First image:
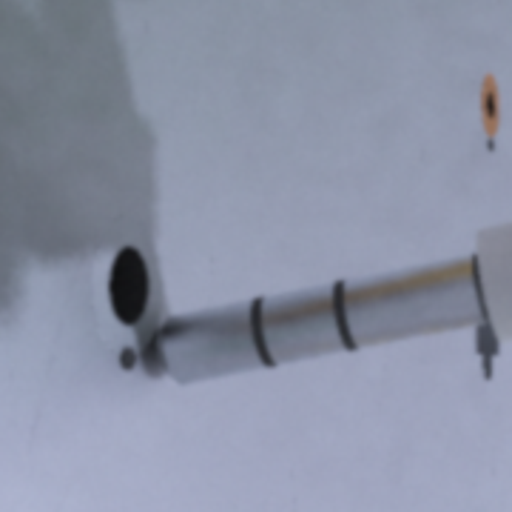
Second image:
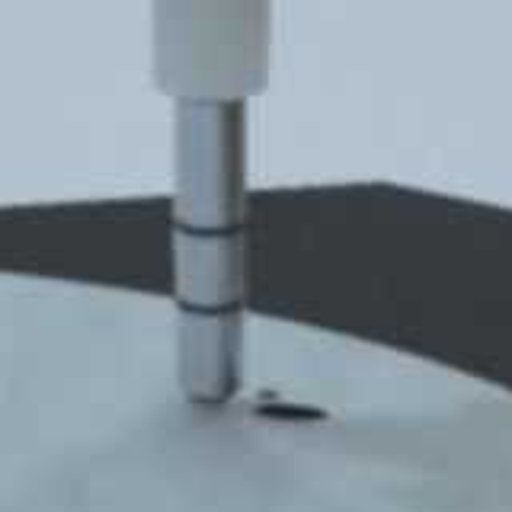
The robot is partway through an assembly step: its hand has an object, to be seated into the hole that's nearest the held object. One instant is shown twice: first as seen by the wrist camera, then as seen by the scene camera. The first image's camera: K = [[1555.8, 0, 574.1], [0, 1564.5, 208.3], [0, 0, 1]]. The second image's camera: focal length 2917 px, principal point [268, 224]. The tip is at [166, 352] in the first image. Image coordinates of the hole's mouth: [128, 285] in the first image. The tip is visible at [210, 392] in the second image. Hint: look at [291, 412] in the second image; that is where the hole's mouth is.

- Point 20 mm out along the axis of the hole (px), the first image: [344, 283]
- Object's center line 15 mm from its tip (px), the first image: [327, 319]
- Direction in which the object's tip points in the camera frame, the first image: [-0.98, 0.20, 0.08]
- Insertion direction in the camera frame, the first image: [-0.97, 0.02, 0.24]
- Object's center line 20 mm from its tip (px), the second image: [210, 188]
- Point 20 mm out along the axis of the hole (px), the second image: [306, 193]
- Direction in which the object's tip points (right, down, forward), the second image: [-0.01, 0.93, 0.38]
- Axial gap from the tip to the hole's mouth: 0.7 mm
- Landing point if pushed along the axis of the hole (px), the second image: [210, 399]
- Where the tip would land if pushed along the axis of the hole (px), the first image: [160, 352]
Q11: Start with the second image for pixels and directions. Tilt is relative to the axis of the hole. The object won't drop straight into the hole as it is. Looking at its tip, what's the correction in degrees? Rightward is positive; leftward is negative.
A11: -3°
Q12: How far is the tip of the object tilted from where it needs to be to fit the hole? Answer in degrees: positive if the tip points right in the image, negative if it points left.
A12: +3°
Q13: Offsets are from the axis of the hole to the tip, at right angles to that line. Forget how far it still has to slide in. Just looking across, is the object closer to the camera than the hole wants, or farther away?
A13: farther away
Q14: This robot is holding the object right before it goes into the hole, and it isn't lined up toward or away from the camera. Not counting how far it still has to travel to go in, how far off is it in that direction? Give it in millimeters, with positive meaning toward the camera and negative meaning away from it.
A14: -3.3 mm
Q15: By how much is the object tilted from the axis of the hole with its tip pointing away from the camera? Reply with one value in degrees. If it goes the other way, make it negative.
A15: +13
